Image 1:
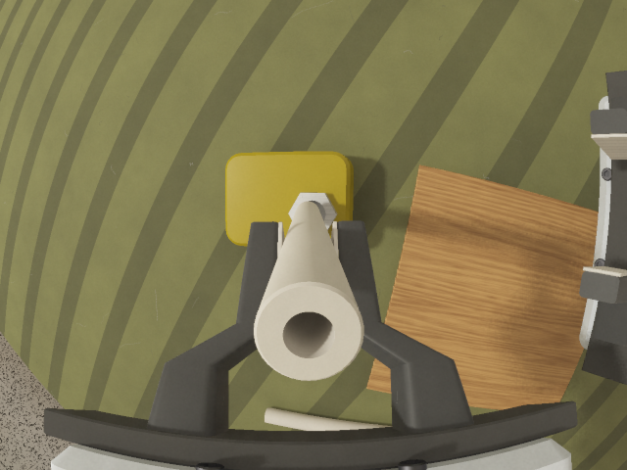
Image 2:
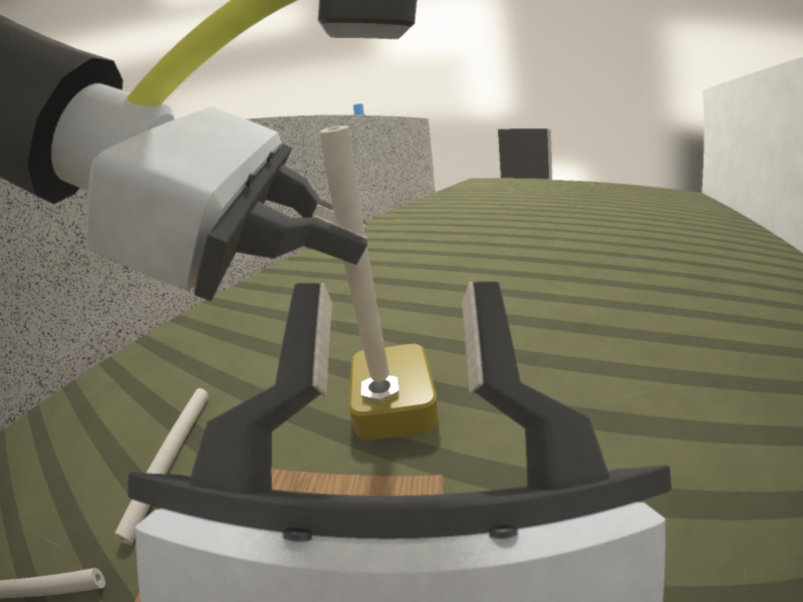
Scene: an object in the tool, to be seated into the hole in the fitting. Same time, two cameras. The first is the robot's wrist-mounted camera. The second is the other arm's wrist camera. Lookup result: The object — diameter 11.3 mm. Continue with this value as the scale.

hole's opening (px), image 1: [312, 214]
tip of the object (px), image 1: [307, 213]
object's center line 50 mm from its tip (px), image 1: [307, 226]
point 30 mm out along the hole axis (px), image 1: [297, 220]
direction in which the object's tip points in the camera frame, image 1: [-0.03, -0.16, 0.99]
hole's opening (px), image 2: [379, 386]
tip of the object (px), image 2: [379, 374]
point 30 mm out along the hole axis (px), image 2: [371, 343]
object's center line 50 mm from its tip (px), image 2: [365, 306]
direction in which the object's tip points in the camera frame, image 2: [0.08, 0.79, 0.60]
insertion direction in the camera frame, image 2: [0.10, 0.90, 0.42]
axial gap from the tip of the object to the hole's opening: 8.3 mm
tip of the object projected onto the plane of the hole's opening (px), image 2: [381, 385]
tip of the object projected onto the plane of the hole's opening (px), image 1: [311, 211]

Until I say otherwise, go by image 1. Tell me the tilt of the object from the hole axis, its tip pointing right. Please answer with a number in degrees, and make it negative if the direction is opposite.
-12.6

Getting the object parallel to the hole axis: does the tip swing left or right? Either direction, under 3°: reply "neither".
right

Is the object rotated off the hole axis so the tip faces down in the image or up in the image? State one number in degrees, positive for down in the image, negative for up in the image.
-0.6

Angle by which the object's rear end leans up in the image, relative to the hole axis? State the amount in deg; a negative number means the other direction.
-0.6

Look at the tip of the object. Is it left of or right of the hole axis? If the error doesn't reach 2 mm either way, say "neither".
neither

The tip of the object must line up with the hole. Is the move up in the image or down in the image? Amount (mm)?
down, 1.2 mm

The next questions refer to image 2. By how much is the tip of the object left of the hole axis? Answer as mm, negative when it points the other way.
-1.3
